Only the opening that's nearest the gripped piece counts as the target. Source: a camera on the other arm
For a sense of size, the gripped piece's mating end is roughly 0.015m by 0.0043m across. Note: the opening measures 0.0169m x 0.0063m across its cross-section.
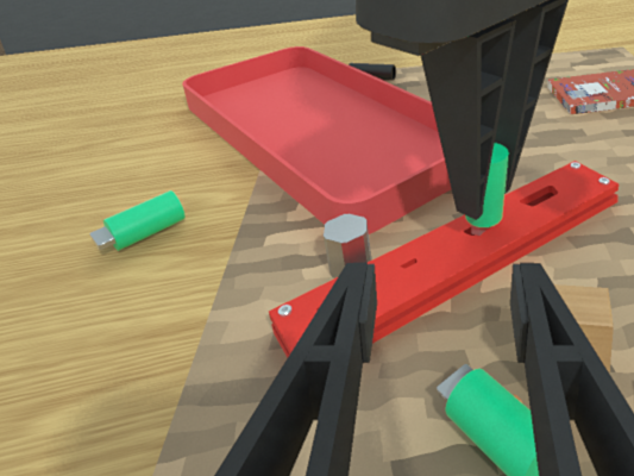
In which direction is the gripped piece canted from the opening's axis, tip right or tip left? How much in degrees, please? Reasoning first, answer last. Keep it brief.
Tip at (482, 228)
10 mm back along its center line: (484, 211)
If it were straight, that would be at (482, 211)
The difference has a component of 1.9 px right
At about 2.08 px/mm, that's 1.9 / 2.08 = 0.9 mm
Its upper end leans asin(0.9 / 10) = 5° that way, so its tip points left
=> left, 5°

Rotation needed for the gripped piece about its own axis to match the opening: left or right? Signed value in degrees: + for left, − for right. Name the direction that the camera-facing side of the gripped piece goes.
+19

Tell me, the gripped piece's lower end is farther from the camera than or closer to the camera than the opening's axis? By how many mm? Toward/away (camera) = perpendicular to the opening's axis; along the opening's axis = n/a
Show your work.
Tip at (482, 228), opening at (479, 227)
Gap along the axis ≈ 0.5 mm
Pushed straight in, it lands at (482, 228)
Its miss has a component of 1.6 px closer to the camera
Scale that way ≈ 1.29 px/mm
Offset = 1.6 / 1.29 = 1.2 mm
=> closer, 1.2 mm

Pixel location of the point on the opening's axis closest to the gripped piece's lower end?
(479, 226)

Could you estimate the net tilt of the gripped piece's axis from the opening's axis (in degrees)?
5°
